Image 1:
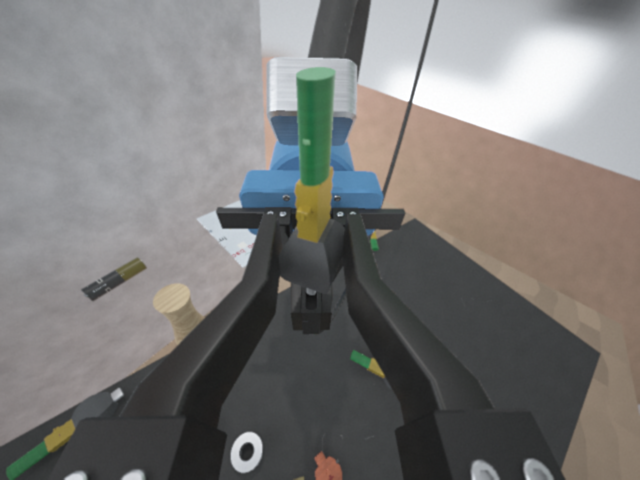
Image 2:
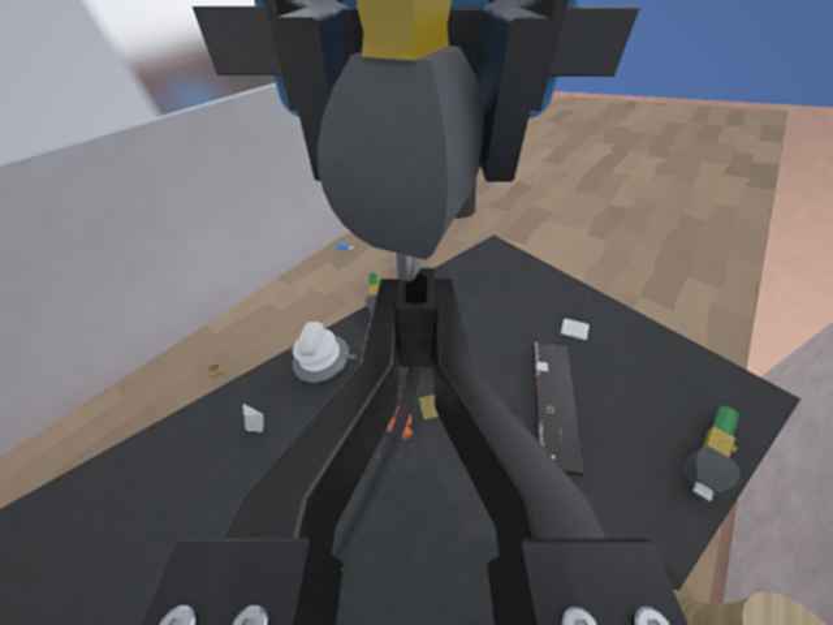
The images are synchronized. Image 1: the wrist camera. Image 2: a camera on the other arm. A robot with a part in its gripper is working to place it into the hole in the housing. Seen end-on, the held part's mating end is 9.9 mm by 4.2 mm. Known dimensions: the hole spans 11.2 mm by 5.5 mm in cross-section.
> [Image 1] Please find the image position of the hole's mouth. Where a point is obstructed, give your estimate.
[311, 298]
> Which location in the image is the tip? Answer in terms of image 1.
[313, 286]
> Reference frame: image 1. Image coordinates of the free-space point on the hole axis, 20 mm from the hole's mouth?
[311, 273]
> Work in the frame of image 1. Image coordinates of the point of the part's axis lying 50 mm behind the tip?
[314, 196]
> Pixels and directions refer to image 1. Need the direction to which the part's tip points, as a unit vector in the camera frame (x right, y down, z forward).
[-0.02, 0.69, 0.72]
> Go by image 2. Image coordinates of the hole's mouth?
[416, 286]
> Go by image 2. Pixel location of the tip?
[411, 266]
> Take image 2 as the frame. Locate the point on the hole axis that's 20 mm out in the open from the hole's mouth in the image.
[416, 211]
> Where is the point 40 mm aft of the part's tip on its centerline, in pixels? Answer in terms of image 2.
[408, 20]
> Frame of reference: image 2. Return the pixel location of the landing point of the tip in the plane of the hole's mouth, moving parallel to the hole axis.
[411, 291]
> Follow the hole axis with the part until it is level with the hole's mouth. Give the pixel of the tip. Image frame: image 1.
[313, 294]
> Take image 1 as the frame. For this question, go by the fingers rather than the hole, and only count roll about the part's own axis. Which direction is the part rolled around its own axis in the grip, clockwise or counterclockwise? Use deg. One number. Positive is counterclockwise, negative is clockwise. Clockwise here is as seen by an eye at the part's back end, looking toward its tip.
-21.4
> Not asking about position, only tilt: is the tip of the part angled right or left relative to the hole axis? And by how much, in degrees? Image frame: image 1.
0.0 degrees
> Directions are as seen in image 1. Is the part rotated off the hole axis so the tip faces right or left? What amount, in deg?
0.0 degrees
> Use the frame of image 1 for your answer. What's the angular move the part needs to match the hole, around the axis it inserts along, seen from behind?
21.4 degrees counterclockwise
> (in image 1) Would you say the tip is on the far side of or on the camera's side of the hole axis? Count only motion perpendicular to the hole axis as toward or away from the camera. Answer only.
Far side
